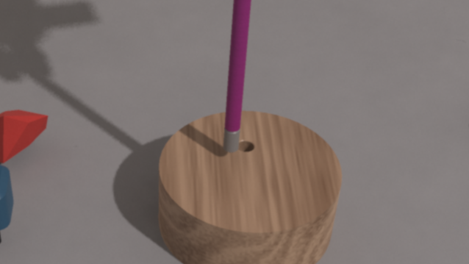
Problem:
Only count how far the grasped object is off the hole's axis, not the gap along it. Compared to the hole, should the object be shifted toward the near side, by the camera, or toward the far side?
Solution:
Toward the far side, 10 mm.

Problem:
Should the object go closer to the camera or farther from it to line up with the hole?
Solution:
Farther

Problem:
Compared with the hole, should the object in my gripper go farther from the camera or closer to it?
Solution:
It should go farther from the camera.

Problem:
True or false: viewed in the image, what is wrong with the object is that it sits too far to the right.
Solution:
False

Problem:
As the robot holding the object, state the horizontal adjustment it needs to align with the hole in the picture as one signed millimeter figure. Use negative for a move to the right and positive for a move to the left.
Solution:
-7 mm

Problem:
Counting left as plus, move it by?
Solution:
-7 mm
